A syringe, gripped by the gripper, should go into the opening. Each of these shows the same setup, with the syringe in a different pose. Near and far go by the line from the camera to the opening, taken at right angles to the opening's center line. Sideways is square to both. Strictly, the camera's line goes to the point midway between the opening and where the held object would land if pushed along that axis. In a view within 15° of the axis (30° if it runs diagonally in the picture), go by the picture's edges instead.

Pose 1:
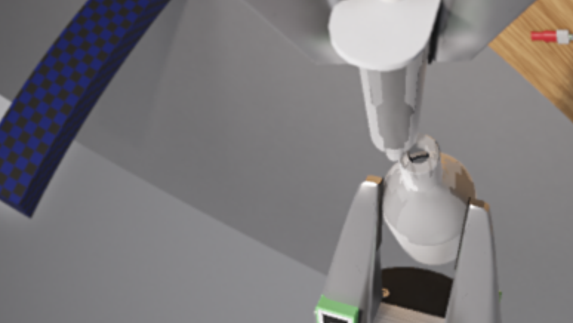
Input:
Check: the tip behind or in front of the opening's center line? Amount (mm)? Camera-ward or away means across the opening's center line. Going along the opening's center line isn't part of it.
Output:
2 mm behind
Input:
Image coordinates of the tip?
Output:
[394, 153]
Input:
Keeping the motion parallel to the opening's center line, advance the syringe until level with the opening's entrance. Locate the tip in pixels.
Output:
[395, 154]

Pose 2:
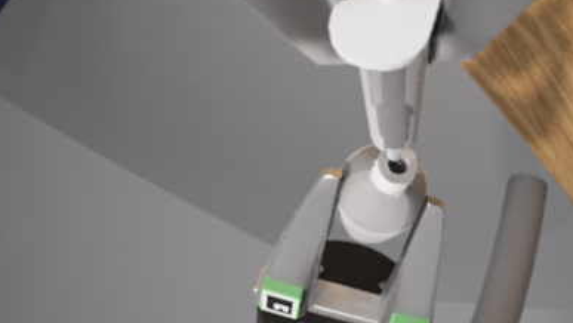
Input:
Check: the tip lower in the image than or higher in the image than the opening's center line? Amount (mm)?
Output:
2 mm higher
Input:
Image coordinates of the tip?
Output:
[394, 153]
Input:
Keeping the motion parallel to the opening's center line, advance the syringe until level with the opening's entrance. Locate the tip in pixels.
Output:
[392, 157]

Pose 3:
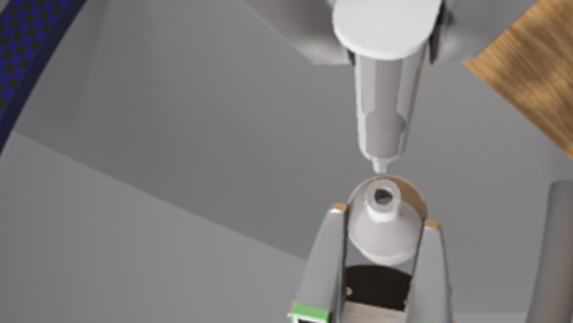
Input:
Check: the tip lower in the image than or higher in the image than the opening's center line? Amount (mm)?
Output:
3 mm higher
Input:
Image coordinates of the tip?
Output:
[381, 166]
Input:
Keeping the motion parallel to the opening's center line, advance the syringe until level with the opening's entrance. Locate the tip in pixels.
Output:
[384, 186]

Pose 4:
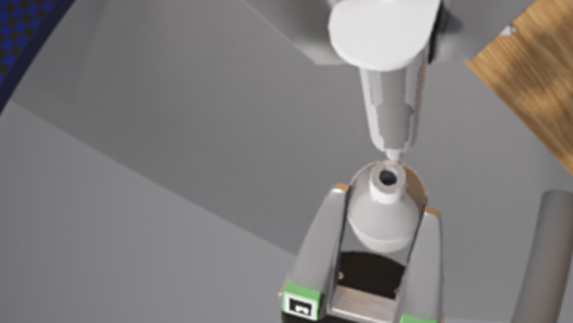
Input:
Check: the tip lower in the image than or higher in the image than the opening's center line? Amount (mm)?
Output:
0 mm
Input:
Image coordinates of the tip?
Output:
[394, 153]
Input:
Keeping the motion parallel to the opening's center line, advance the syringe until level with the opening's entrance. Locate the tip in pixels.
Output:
[392, 176]

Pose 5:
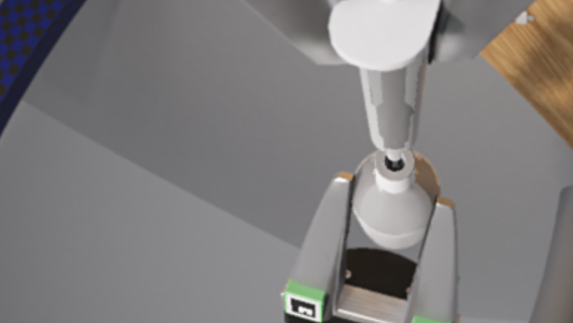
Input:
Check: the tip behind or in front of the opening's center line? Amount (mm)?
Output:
0 mm
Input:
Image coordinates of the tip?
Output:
[394, 153]
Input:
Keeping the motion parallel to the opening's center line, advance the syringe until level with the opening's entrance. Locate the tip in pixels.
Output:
[395, 161]

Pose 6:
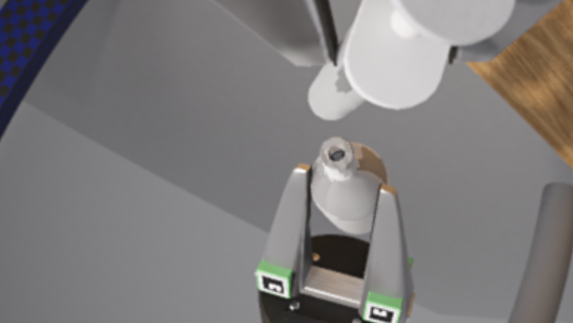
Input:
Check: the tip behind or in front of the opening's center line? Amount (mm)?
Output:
2 mm behind
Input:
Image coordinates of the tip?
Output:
[320, 108]
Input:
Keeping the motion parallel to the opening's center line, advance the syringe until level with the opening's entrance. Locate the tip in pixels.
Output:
[337, 147]

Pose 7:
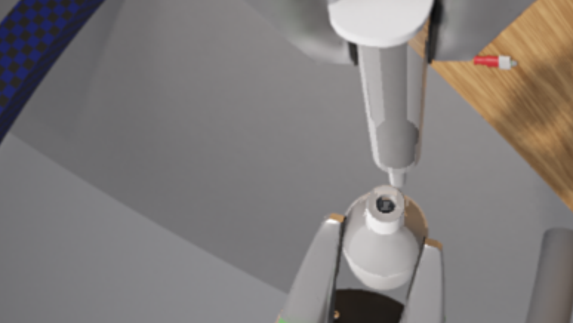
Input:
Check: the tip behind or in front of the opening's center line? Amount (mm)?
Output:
2 mm behind
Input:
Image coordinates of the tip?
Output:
[398, 180]
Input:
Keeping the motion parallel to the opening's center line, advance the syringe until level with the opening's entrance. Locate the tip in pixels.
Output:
[396, 198]
